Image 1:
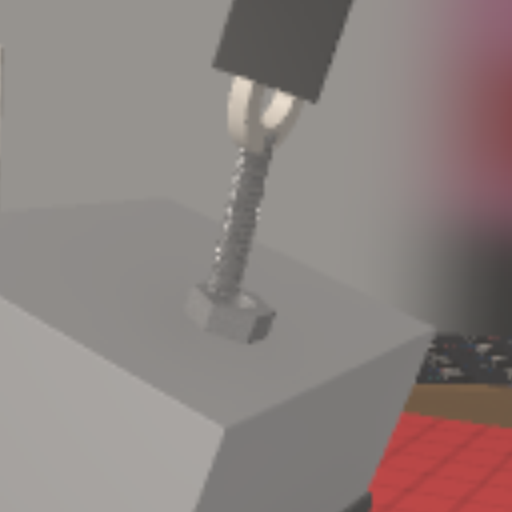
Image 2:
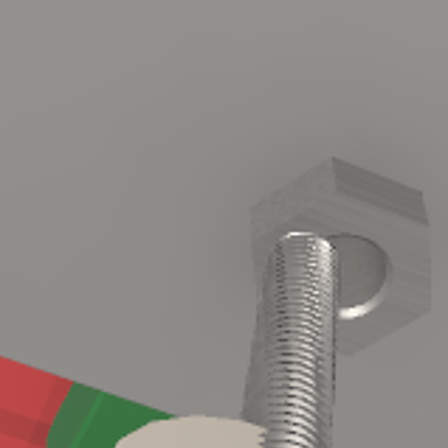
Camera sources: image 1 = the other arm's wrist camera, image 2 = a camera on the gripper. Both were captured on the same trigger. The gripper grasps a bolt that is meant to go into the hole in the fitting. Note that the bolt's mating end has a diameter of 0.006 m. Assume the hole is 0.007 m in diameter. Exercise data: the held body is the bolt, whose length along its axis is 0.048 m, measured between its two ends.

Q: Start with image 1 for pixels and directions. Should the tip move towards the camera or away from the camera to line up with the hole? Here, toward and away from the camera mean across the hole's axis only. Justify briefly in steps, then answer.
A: Image 1: tip at (223, 289), hole at (234, 298)
Image 2: tip at (304, 263), hole at (342, 277)
Let g be the gap along the axis, d the offset away from image 1's camera, and s the offset to the right in image 1
s ≈ -2.5 mm
In image 1 it looks 0.7 mm out along the axis: 0.95 g + 0.3 d = 0.7
In image 2 it looks -2.8 mm across the axis (right is positive): 0.99 d - 0.16 s = -2.8
Solving: g = 1.8 mm, d = -3.2 mm
So: Away
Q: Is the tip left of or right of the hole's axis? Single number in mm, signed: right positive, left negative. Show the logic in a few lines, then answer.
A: Tip at (223, 289), hole at (234, 298)
Gap along the axis ≈ 1.8 mm
Pushed straight in, it lands at (220, 298)
Its miss has a component of 13.6 px left
Scale that way ≈ 5.5 px/mm
Offset = 13.6 / 5.5 = 2.5 mm
So: -2.5
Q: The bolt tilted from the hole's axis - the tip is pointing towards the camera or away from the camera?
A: Away
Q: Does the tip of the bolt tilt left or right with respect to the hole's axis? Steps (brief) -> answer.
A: Tip at (223, 289)
30 mm back along its center line: (260, 132)
If it were straight, that would be at (278, 134)
The difference has a component of 17.3 px left
At about 5.79 px/mm, that's 17.3 / 5.79 = 3.0 mm
Its back end leans asin(3.0 / 30) = 6° that way, so its tip points right
So: Right
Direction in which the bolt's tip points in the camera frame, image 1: [-0.20, 0.93, 0.32]
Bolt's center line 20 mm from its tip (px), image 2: (288, 399)
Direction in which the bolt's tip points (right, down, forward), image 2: [0.11, -0.49, 0.86]
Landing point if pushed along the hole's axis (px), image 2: (302, 251)
